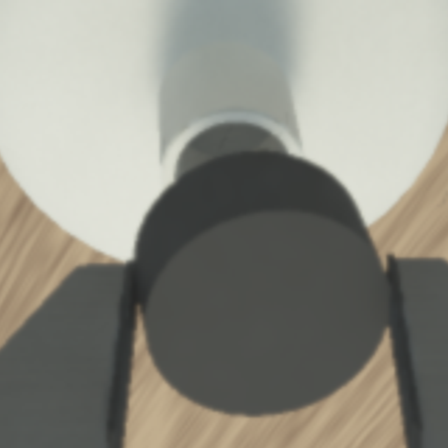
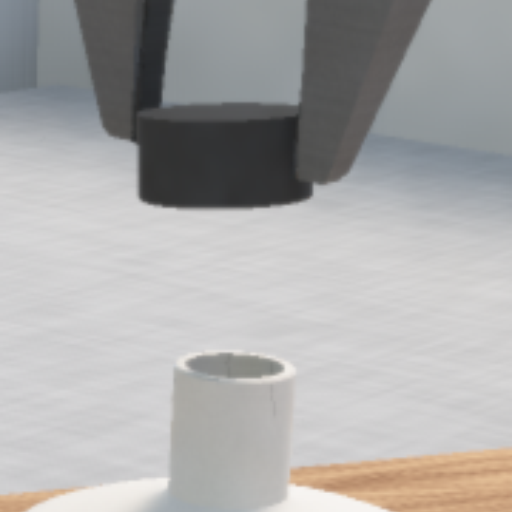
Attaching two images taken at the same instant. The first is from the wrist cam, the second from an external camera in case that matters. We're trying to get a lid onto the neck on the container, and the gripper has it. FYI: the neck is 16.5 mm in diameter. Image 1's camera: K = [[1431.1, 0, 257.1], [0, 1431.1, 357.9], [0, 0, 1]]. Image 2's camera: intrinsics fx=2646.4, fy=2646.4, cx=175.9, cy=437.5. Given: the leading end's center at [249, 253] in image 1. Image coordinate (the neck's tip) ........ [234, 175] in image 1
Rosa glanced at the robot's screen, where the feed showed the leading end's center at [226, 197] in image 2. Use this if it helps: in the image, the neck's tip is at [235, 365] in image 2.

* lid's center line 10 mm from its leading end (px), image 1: [266, 311]
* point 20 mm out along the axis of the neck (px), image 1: [246, 272]
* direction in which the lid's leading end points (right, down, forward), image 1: [-0.16, -0.59, 0.79]
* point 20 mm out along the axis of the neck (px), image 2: [242, 220]
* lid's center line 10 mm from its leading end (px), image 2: [224, 121]
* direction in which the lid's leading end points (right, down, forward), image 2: [0.02, 0.97, 0.22]
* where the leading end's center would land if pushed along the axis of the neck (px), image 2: [216, 371]
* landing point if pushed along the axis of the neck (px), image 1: [234, 139]
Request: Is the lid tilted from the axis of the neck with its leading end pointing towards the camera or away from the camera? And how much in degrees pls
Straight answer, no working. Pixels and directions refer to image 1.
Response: towards, 1 degree
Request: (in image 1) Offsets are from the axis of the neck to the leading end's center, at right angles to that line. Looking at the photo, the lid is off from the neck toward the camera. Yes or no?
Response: Yes
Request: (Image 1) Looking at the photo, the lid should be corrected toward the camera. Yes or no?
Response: No
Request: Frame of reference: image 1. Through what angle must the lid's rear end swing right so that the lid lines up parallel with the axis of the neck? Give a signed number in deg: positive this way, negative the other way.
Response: -5
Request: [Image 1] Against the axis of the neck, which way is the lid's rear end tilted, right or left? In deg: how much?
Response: right, 5 degrees
